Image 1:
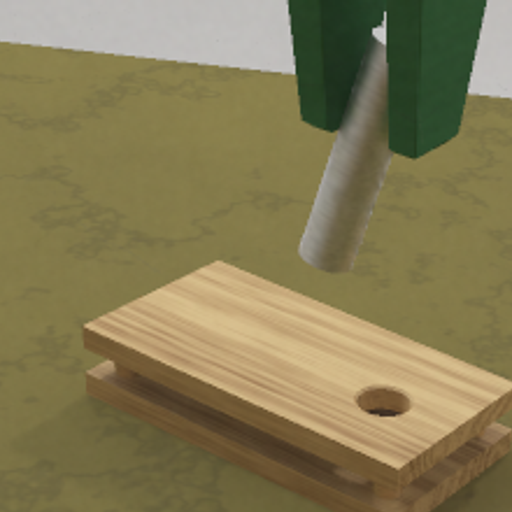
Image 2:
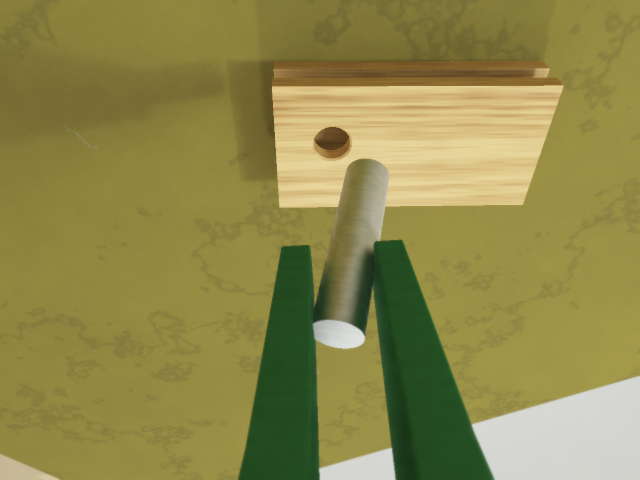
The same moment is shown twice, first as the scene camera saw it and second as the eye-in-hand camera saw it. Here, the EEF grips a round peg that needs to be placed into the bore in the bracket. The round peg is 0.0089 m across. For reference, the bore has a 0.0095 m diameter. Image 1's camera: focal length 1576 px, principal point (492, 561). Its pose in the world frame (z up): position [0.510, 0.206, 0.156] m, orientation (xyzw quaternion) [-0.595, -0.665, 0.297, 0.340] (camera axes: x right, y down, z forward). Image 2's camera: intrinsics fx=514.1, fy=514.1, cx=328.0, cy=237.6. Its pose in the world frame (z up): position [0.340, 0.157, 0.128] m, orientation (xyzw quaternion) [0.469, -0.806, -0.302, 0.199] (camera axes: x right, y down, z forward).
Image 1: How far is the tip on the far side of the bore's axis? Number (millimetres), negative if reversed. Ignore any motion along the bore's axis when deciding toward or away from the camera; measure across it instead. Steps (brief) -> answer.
Image 1: tip at (325, 258), bore at (384, 400)
Image 2: tip at (367, 174), bore at (331, 144)
Let g be the gap along the axis, d the offset away from image 1's camera, and s the offset to the right in image 1
s ≈ -10.9 mm
In image 1 it looks 21.7 mm out along the axis: 0.86 g + 0.51 d + 0.01 s = 21.7
In image 2 it looks 6.7 mm across the axis (right is positive): 0.51 d - 0.86 s = 6.7
Solving: g = 28.5 mm, d = -5.2 mm
Answer: -5.2

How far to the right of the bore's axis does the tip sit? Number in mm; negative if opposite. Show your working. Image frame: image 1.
Tip at (325, 258), bore at (384, 400)
Gap along the axis ≈ 28.6 mm
Pushed straight in, it lands at (319, 412)
Its miss has a component of 63.9 px to the left
Scale that way ≈ 5.85 px/mm
Offset = 63.9 / 5.85 = 10.9 mm
Answer: -10.9

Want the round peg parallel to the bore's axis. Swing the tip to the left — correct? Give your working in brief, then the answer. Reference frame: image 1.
Tip at (325, 258)
20 mm back along its center line: (364, 145)
If it were straight, that would be at (330, 138)
The difference has a component of 35.0 px to the right
At about 6.62 px/mm, that's 35.0 / 6.62 = 5.3 mm
Its back end leans asin(5.3 / 20) = 15° that way, so its tip points to the left
Answer: no

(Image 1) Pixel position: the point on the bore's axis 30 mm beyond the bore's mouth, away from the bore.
(394, 241)

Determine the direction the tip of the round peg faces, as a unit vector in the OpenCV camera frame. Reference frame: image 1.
[-0.36, 0.76, 0.55]

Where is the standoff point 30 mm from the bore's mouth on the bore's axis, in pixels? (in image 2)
(337, 219)

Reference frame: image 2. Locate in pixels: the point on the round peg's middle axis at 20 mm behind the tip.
(352, 252)

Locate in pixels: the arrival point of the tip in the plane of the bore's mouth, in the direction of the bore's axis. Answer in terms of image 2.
(356, 106)
